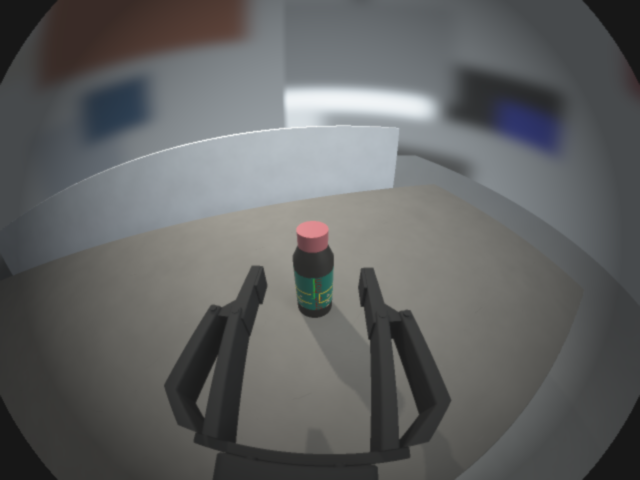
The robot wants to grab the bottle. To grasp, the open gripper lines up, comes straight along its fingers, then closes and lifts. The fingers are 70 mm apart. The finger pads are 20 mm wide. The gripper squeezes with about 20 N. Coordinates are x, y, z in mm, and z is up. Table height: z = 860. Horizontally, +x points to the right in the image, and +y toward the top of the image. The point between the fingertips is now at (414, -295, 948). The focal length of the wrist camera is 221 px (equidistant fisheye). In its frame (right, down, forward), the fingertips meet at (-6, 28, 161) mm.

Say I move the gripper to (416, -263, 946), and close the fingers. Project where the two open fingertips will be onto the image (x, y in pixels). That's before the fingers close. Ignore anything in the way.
(274, 252) and (355, 253)

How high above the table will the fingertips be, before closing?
86 mm

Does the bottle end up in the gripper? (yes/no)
no
